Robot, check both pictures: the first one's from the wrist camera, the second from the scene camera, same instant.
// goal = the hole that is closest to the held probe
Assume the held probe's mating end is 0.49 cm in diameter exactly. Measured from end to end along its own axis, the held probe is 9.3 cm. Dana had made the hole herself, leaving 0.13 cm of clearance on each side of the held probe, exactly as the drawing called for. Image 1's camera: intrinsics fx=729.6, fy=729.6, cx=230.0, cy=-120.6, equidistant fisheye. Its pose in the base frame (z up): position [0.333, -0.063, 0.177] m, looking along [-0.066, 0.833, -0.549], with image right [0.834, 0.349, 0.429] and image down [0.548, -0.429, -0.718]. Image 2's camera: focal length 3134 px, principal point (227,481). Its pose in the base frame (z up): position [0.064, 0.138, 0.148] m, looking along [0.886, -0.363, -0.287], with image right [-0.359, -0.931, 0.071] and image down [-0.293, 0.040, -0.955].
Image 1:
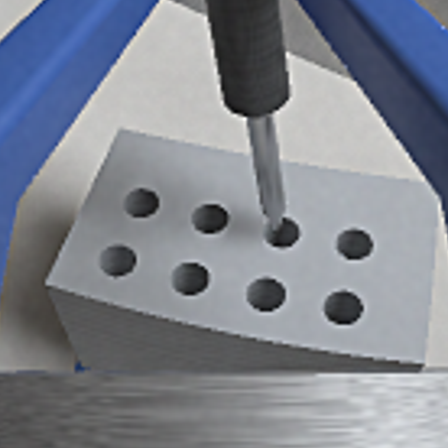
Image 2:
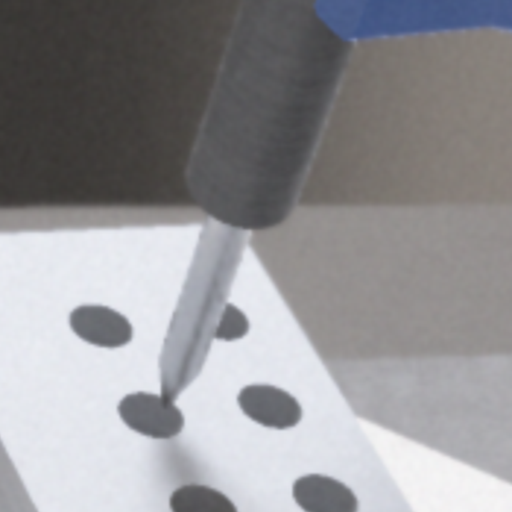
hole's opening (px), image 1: (281,232)
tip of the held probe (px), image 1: (277,230)
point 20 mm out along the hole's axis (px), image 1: (286,175)
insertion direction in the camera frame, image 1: [0.00, 0.86, 0.51]
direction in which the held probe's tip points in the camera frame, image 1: [0.14, 0.92, 0.36]
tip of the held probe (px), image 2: (165,405)
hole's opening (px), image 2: (151,415)
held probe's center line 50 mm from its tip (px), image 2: (276,85)
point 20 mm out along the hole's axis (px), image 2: (200,272)
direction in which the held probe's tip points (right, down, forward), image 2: [-0.23, 0.59, 0.77]
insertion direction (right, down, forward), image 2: [-0.27, 0.73, 0.63]
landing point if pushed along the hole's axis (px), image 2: (161,418)
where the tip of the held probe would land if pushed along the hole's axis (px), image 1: (277,235)
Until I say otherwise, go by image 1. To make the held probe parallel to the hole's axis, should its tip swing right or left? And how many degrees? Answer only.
left, 9°
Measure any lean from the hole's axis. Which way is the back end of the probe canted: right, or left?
It's canted left.
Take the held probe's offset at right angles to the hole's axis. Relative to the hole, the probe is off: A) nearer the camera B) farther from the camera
A
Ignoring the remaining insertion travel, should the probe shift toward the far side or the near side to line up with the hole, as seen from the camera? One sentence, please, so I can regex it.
It should shift toward the far side.
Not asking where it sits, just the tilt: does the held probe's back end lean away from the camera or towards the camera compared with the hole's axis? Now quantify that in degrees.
away, 8°
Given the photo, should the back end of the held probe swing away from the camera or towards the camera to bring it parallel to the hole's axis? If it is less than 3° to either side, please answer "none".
towards
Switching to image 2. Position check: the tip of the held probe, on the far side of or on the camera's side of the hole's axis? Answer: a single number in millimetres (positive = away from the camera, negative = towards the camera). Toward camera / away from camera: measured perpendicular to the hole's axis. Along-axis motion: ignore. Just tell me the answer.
0
